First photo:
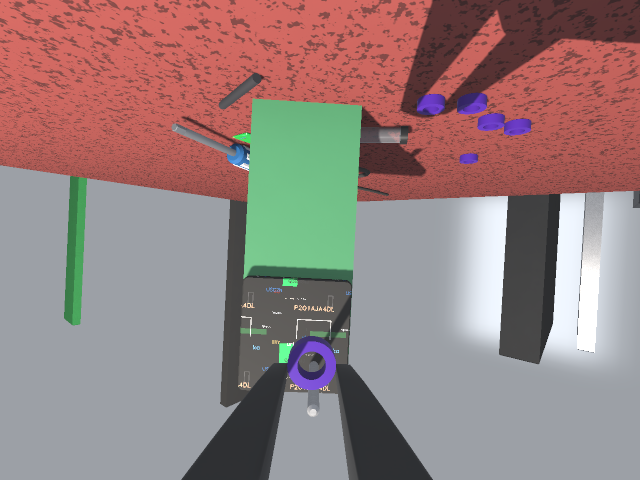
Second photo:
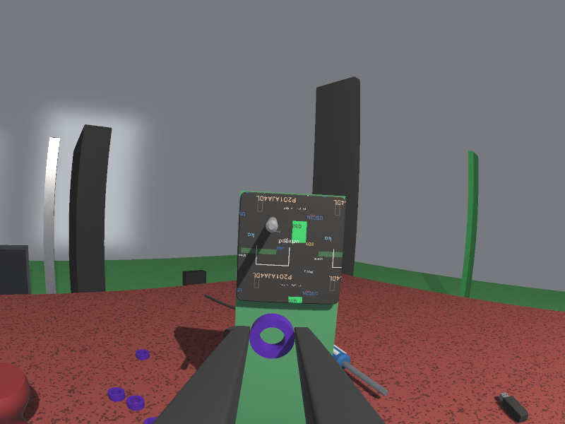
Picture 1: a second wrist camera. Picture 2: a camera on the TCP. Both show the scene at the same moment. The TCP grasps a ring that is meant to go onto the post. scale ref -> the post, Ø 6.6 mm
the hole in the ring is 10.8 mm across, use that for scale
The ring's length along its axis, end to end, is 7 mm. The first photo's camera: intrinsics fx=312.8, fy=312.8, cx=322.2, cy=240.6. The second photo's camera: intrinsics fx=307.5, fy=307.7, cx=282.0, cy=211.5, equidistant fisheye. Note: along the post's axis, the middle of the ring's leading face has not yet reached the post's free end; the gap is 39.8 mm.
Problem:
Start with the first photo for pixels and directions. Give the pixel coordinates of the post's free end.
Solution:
[313, 412]
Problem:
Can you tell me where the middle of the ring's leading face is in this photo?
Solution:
[311, 358]
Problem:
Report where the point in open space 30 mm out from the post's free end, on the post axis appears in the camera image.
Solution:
[312, 450]
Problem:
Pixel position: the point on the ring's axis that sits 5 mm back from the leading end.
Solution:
[311, 363]
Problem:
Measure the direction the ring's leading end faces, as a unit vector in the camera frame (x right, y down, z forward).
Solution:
[-0.02, -0.01, 1.00]
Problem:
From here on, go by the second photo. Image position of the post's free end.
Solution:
[271, 226]
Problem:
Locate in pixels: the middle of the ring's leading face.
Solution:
[272, 332]
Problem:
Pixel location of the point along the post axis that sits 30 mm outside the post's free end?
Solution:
[271, 230]
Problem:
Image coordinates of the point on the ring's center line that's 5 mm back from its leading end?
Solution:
[272, 337]
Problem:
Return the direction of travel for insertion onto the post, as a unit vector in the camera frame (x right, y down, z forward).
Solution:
[-0.02, -0.01, 1.00]
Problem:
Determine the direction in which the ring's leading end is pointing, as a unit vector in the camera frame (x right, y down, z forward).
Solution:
[-0.02, -0.01, 1.00]
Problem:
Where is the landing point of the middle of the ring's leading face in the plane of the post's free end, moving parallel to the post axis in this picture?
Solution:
[272, 305]
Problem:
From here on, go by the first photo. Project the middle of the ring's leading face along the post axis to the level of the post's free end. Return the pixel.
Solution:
[312, 329]
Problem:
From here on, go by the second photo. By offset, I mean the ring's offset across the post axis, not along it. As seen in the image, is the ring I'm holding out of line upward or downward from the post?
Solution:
downward
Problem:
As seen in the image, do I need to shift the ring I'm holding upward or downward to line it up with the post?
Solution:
upward
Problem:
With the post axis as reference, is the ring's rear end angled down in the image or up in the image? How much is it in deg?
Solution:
0 deg
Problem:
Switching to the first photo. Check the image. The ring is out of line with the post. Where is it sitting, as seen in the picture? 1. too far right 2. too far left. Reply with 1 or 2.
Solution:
2
